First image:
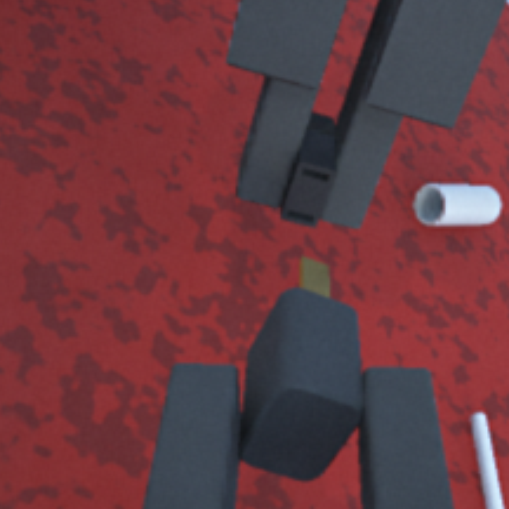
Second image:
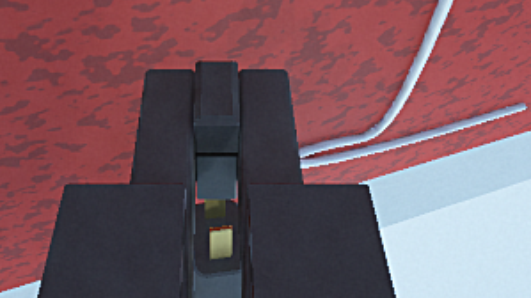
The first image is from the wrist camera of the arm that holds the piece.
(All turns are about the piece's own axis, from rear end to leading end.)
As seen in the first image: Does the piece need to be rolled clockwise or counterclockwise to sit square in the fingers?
Counterclockwise
